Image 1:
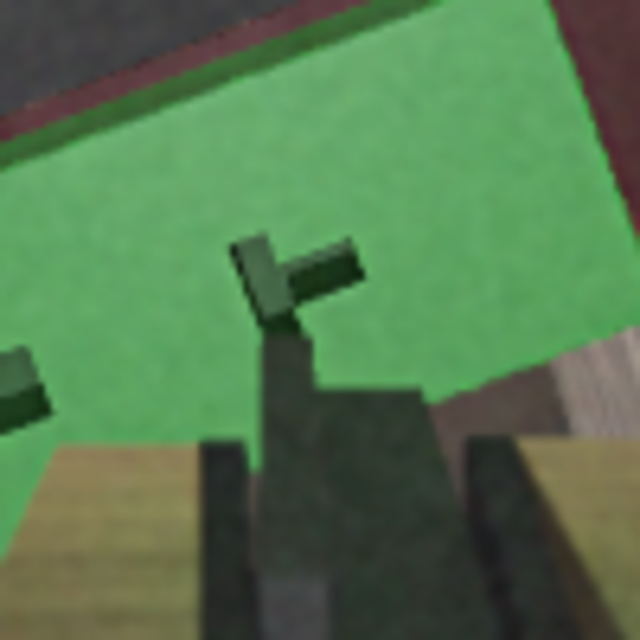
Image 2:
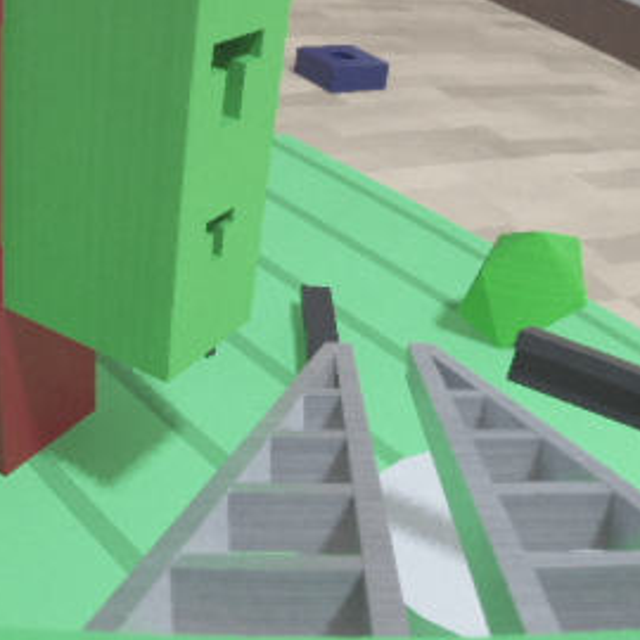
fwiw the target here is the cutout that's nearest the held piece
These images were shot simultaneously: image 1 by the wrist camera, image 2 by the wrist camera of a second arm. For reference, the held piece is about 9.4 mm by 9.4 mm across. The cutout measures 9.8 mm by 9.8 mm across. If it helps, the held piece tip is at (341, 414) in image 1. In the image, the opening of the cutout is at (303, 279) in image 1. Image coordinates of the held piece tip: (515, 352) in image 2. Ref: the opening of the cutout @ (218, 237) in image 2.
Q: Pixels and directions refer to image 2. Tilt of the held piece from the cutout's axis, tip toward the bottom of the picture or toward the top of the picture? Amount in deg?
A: Down, 1 degree
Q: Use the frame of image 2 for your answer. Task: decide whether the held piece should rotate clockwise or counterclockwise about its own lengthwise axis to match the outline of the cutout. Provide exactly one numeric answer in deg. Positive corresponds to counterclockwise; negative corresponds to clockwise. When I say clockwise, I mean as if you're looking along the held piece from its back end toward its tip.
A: 20
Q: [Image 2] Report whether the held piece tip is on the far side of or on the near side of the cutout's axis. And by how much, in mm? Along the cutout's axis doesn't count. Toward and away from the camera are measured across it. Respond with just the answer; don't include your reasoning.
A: 0.0 mm
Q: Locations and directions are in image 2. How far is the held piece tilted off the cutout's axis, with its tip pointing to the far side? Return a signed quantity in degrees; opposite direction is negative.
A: 1
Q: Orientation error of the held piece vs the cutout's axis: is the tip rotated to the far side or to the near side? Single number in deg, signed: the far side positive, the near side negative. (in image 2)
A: 1
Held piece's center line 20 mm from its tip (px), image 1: (352, 489)
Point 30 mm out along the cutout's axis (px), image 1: (319, 335)
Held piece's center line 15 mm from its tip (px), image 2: (597, 383)
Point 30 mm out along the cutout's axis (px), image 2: (357, 291)
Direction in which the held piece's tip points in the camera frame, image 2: [-0.86, -0.34, 0.37]
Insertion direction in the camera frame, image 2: [-0.86, -0.36, 0.36]
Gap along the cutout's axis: 60.5 mm
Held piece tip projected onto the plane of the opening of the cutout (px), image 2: (218, 237)
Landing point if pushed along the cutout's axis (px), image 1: (302, 279)
